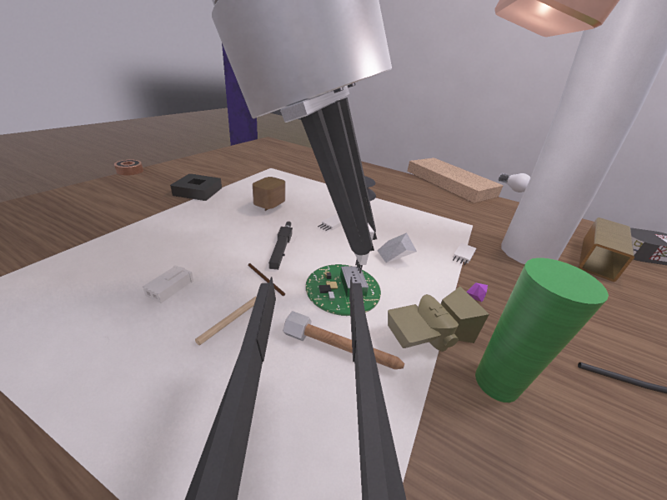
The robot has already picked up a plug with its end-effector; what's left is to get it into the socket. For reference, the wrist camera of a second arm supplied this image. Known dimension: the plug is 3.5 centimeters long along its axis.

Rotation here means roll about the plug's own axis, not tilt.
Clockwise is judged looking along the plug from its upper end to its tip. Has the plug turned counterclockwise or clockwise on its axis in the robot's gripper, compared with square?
counterclockwise
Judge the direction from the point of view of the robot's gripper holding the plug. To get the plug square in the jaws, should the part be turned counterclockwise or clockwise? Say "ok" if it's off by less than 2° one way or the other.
clockwise
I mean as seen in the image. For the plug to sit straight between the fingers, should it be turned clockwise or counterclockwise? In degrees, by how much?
26° clockwise
